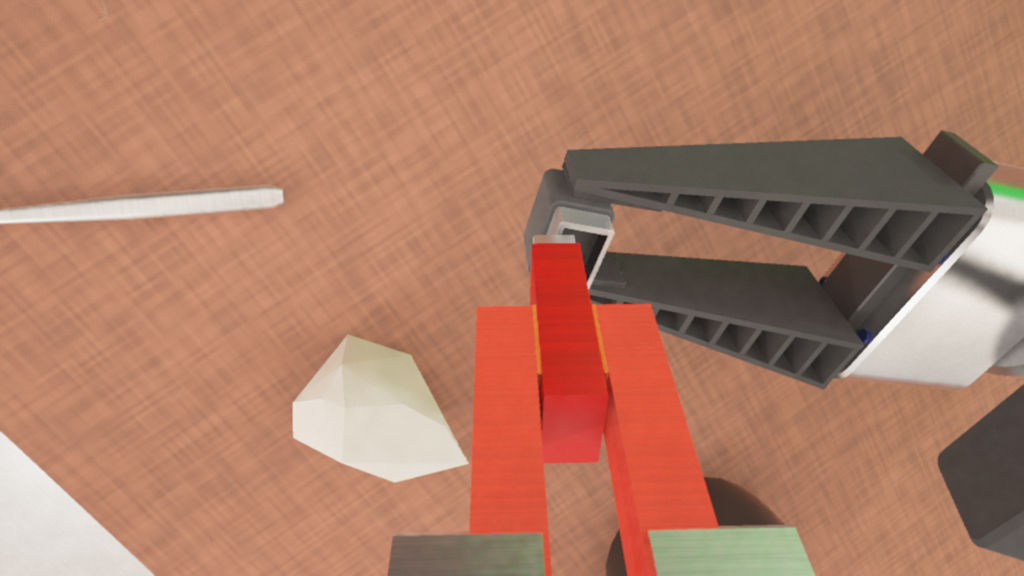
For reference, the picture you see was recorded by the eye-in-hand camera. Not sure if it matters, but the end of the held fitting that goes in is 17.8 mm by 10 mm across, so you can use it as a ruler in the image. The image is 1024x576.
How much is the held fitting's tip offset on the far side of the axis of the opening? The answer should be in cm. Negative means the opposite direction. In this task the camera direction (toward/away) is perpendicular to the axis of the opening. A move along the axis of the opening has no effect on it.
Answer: -0.26
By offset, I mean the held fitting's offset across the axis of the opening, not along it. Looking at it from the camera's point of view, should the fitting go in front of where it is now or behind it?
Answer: behind
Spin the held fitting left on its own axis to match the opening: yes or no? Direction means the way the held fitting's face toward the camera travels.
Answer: no
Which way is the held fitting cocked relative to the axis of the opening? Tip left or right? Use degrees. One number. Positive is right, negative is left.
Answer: 2
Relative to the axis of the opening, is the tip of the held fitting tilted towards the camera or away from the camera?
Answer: away
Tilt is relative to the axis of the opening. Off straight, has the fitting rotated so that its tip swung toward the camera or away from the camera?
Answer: Away from the camera
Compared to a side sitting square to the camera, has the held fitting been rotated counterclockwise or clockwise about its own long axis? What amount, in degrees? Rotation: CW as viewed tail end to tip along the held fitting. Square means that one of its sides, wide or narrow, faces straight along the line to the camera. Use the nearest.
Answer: clockwise, 8°
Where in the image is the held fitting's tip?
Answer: (551, 262)
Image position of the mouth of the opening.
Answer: (574, 261)
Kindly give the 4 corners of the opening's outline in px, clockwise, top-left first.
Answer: (564, 227), (608, 235), (583, 292), (541, 286)
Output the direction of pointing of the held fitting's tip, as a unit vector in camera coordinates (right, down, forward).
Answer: [-0.02, -0.63, 0.77]
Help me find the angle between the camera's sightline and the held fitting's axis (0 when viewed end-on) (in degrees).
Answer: 37°
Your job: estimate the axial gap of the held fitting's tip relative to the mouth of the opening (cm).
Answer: 0.15 cm
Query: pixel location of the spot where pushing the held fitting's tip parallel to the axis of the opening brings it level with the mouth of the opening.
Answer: (551, 258)
